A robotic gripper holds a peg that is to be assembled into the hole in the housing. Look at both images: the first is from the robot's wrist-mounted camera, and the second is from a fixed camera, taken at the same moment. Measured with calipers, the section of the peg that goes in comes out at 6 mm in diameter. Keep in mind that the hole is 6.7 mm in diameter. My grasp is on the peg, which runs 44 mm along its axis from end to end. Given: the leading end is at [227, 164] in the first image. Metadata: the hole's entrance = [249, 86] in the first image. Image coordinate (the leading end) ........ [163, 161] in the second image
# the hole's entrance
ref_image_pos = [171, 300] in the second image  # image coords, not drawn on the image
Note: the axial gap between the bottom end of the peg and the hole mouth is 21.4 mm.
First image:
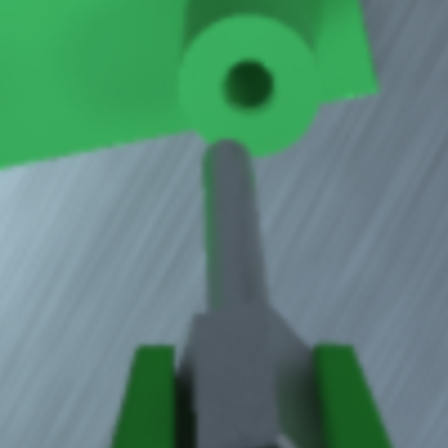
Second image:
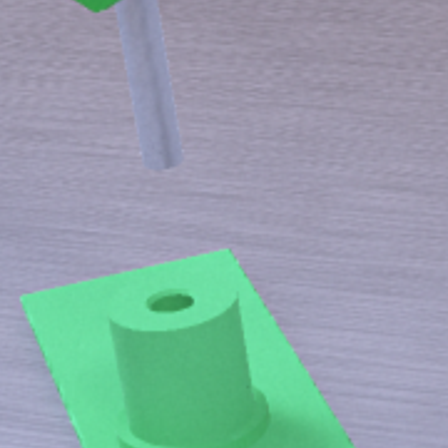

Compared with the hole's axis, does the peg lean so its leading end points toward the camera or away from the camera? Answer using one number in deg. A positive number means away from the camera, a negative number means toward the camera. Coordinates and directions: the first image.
0
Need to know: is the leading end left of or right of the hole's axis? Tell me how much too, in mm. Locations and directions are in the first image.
left, 3.1 mm
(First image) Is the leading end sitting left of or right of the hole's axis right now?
left
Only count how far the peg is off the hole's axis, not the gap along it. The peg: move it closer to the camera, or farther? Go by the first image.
Farther
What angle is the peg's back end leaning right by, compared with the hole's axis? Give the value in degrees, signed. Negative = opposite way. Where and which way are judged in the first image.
+2
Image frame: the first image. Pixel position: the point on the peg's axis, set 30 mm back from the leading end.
[243, 370]
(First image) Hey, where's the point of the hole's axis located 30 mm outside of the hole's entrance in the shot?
[256, 231]
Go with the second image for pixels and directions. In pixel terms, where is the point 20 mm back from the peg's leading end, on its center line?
[141, 35]
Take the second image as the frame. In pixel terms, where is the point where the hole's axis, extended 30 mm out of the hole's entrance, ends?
[140, 116]
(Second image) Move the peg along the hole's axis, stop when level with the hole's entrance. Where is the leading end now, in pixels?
[185, 289]
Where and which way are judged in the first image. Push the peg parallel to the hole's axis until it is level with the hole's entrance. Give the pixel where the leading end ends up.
[226, 71]
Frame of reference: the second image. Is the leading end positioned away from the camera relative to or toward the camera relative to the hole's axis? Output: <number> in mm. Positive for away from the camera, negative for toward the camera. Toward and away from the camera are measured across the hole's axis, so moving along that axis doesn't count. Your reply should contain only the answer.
+3.0
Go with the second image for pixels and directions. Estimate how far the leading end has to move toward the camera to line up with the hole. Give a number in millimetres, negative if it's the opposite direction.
+3.0
